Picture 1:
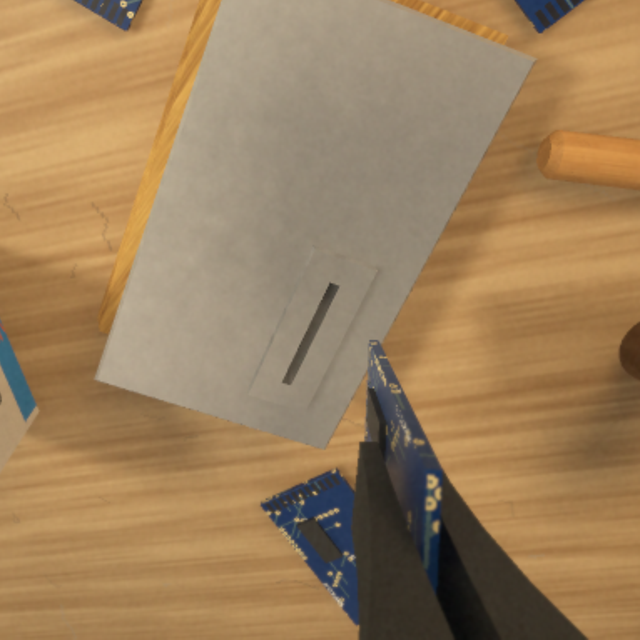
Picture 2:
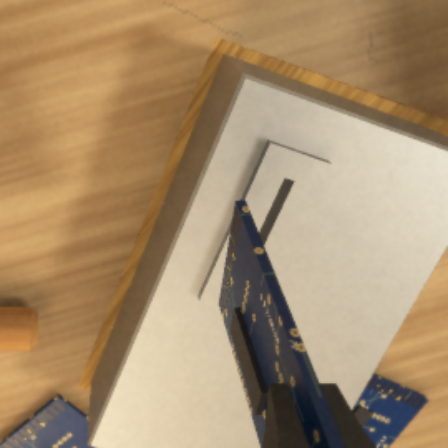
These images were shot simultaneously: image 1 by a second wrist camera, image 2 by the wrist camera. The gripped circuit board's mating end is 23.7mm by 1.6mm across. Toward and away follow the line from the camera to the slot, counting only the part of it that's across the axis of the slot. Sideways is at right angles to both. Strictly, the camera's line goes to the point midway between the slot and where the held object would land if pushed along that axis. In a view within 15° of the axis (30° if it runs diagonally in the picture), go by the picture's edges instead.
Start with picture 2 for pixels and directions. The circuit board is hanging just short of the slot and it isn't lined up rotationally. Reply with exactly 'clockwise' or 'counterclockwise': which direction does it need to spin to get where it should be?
clockwise

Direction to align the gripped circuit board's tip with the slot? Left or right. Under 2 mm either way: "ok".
right

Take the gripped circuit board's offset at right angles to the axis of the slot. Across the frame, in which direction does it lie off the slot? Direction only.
left

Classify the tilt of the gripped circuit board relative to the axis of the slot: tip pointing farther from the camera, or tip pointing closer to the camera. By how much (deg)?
19° closer

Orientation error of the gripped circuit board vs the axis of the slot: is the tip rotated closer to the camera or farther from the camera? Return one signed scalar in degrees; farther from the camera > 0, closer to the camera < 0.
-19

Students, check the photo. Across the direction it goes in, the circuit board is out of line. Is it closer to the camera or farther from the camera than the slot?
Closer
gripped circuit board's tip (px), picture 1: [370, 406]
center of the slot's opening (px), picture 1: [309, 336]
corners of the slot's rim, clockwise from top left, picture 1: [329, 282], [339, 285], [291, 385], [281, 382]
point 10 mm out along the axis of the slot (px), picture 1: [315, 365]
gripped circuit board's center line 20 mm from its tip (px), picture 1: [385, 455]
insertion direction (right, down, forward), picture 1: [0.03, -0.39, 0.92]
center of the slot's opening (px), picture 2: [263, 235]
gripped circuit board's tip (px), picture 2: [230, 254]
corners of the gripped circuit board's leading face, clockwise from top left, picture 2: [235, 199], [245, 199], [227, 302], [218, 303]
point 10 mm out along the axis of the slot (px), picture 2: [275, 260]
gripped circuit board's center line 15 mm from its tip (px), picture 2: [255, 328]
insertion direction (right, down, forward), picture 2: [-0.03, -0.35, 0.94]
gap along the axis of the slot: 16.0 mm
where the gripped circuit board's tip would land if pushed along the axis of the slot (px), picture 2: [216, 215]
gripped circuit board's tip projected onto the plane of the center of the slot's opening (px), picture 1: [355, 355]

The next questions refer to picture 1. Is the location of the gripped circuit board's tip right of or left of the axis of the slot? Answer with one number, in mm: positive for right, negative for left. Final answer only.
7.7

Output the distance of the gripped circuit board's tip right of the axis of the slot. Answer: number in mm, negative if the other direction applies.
7.7

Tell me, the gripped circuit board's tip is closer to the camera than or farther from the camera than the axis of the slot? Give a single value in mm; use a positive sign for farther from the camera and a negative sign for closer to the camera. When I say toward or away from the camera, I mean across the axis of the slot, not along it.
6.6

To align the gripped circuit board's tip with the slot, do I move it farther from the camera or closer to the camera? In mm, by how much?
6.6 mm closer
